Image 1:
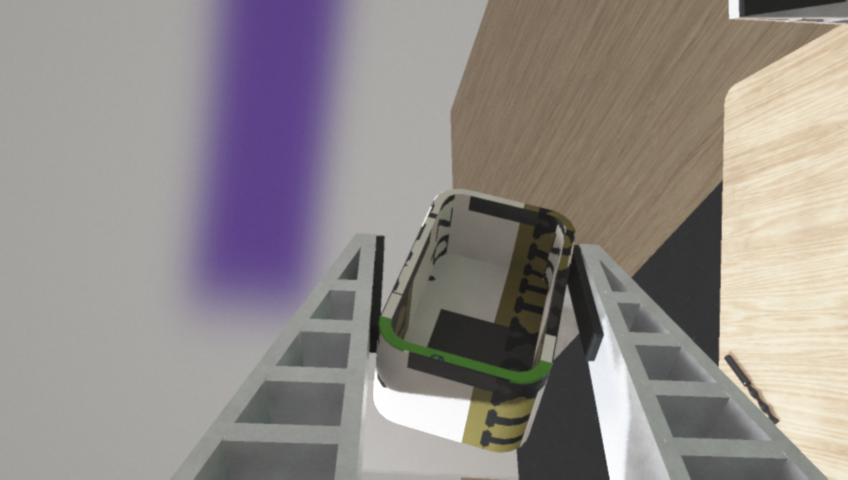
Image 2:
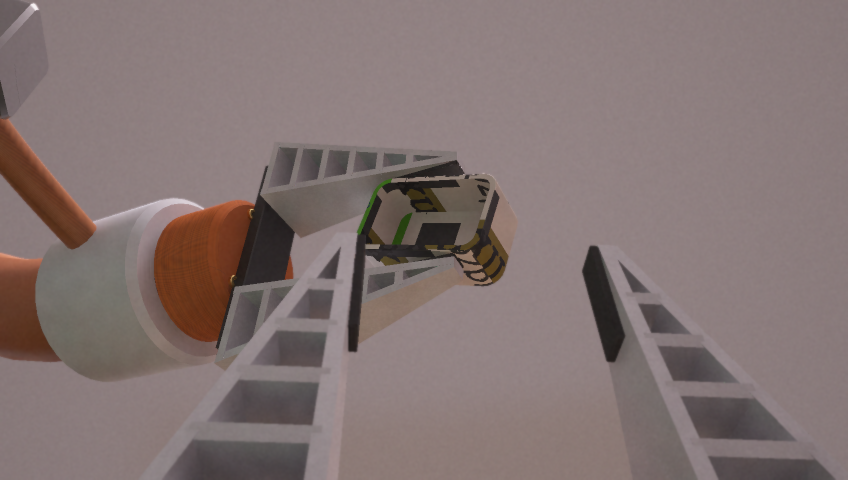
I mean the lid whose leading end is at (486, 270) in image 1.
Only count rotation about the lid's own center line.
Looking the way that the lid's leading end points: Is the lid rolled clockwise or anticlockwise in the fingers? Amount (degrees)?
anticlockwise, 16°
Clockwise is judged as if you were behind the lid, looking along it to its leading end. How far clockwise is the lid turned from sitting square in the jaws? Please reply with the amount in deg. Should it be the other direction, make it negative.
-16
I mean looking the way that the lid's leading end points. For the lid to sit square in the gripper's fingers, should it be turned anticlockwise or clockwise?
clockwise
